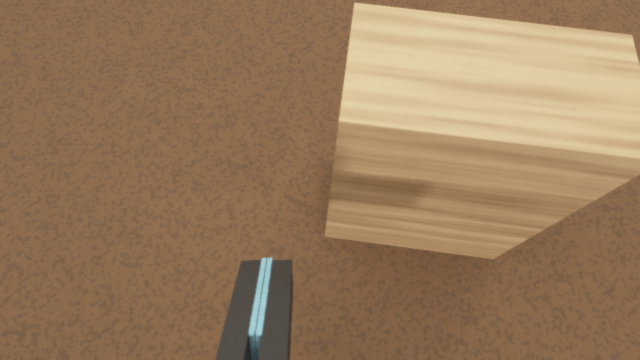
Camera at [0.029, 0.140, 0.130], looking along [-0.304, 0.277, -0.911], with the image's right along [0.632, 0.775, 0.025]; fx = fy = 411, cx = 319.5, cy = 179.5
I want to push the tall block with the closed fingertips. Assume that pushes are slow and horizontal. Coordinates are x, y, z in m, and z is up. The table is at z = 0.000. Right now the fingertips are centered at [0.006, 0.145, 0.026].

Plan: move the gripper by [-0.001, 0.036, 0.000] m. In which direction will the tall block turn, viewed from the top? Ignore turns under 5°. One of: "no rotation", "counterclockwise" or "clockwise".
clockwise
